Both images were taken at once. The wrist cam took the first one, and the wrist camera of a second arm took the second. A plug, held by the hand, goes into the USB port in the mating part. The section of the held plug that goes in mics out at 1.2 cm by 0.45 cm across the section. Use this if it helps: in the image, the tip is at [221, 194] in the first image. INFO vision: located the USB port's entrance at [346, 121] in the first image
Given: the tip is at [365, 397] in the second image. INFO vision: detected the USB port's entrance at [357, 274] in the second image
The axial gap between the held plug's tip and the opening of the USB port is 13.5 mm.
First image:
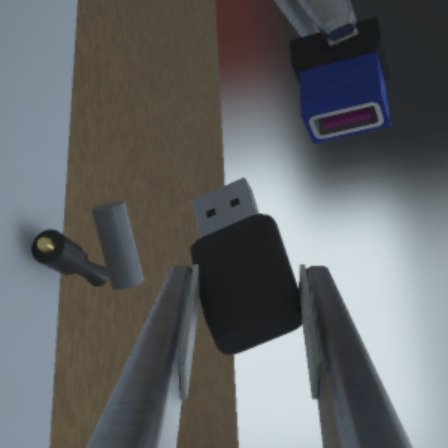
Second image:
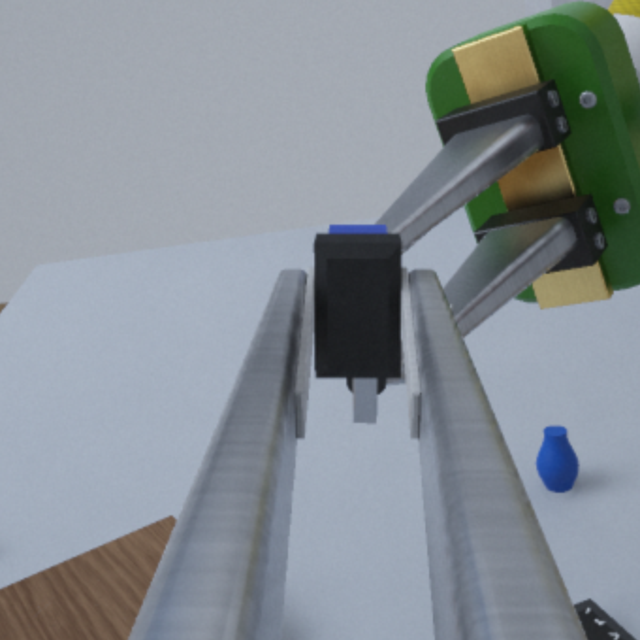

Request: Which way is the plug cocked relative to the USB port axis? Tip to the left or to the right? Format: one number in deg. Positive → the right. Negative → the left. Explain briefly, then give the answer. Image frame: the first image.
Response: Tip at [221, 194]
30 mm back along its center line: [253, 312]
If it were straight, that would be at [215, 325]
The difference has a component of 39.1 px to the right
At about 5.54 px/mm, that's 39.1 / 5.54 = 7.1 mm
Its tail end leans asin(7.1 / 30) = 14° that way, so its tip points to the left
Answer: -14

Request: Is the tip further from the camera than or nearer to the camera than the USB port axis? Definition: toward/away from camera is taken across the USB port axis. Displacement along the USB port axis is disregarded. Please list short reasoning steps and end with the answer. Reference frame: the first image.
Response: The first image: tip at [221, 194], USB port at [346, 121]
The second image: tip at [365, 397], USB port at [357, 274]
Let g be the gap along the axis, d the offset away from the first image's camera, and s the offset to the right in the first image
s ≈ -26.0 mm
In the first image it looks 12.2 mm out along the axis: 0.73 g + 0.68 d + 0.08 s = 12.2
In the second image it looks 1.4 mm across the axis (right is positive): -0.96 d - 0.29 s = 1.4
Solving: g = 13.6 mm, d = 6.4 mm
Answer: further

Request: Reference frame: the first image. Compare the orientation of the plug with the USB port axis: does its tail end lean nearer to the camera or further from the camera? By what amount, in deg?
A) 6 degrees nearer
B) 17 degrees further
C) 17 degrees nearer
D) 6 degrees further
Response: A

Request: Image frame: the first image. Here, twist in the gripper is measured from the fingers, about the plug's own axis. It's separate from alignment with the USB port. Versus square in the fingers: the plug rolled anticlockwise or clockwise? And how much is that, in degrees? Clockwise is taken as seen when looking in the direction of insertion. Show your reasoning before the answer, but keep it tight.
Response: Across its tip, its midline runs from [195, 206] to [248, 182]
Square in the fingers, that would run from [193, 199] to [250, 190]
So it's rolled about 22° anticlockwise
Answer: anticlockwise, 22 degrees

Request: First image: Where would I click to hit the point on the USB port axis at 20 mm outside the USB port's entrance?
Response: [353, 197]

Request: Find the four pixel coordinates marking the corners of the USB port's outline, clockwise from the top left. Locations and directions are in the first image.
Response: [313, 119], [374, 105], [379, 122], [319, 136]

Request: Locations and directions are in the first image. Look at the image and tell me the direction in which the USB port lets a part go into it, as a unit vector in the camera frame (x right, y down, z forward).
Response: [0.02, -0.82, 0.58]

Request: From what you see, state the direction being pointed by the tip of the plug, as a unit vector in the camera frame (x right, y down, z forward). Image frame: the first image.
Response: [-0.21, -0.72, 0.66]

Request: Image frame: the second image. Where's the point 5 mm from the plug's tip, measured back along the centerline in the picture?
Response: [365, 381]

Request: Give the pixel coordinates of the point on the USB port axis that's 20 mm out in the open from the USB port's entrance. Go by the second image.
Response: [357, 248]

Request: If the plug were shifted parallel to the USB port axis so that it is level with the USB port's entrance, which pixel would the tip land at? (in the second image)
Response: [365, 427]

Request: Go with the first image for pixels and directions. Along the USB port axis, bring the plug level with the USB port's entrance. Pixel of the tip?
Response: [224, 145]
